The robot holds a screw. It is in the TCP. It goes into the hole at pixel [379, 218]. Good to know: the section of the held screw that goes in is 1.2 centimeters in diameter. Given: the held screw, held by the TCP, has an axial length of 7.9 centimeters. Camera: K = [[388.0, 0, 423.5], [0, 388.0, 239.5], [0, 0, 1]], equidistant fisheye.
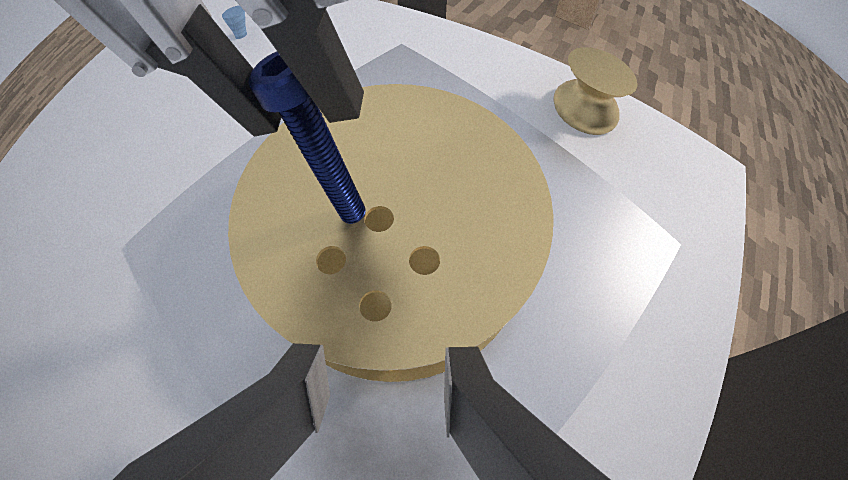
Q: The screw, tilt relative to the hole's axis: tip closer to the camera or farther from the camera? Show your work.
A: If it were straight, the screw would be seen about 32° from end-on
It's seen about 36° from end-on
Its back end leans 36 - 32 = 4° farther from the camera, so its tip points closer to the camera
Answer: closer
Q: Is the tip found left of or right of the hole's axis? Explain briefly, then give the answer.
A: Tip at x=353, y=212, hole at x=379, y=218
Gap along the axis ≈ 2.5 mm
Pushed straight in, it lands at x=353, y=215
Its miss has a component of 23.9 px left
Scale that way ≈ 2.31 px/mm
Offset = 23.9 / 2.31 = 10.3 mm
Answer: left
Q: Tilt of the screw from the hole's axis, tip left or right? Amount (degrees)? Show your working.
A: Tip at x=353, y=212
50 mm back along its center line: x=311, y=133
If it were straight, that would be at x=332, y=134
The difference has a component of 20.9 px left
At about 3.07 px/mm, that's 20.9 / 3.07 = 6.8 mm
Its back end leans asin(6.8 / 50) = 8° that way, so its tip points right
Answer: 8° right
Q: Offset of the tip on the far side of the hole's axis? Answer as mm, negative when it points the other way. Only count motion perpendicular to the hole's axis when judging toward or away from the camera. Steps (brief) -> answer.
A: Tip at x=353, y=212, hole at x=379, y=218
Gap along the axis ≈ 2.5 mm
Pushed straight in, it lands at x=353, y=215
Its miss has a component of 8.7 px farther from the camera
Scale that way ≈ 2.0 px/mm
Offset = 8.7 / 2.0 = 4.4 mm
Answer: +4.4
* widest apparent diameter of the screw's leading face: 27 px
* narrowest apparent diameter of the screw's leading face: 21 px
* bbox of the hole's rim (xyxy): [364, 206, 393, 231]
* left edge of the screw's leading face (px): x=340, y=216
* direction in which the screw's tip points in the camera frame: [0.13, 0.46, 0.88]
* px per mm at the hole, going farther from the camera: 2.0
